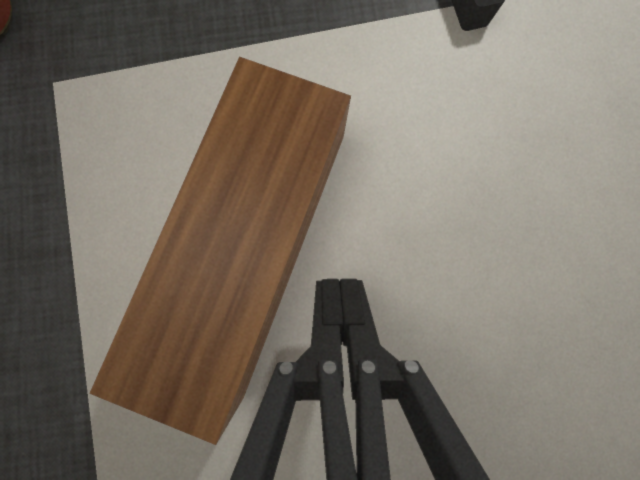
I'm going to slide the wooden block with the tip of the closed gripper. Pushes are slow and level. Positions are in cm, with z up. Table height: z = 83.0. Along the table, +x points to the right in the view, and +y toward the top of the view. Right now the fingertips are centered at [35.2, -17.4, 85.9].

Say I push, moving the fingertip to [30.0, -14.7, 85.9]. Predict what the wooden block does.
It slides along with almost no turn.
